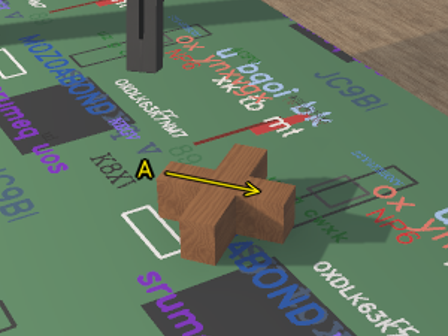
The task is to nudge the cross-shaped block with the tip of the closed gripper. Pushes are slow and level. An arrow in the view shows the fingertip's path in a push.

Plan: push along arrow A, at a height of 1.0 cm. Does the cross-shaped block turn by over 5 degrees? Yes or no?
Yes

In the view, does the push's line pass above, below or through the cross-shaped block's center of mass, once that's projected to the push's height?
Above it

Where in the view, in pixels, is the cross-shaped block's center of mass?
[225, 201]

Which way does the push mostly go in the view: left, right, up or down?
right

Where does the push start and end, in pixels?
From [166, 173] to [258, 191]
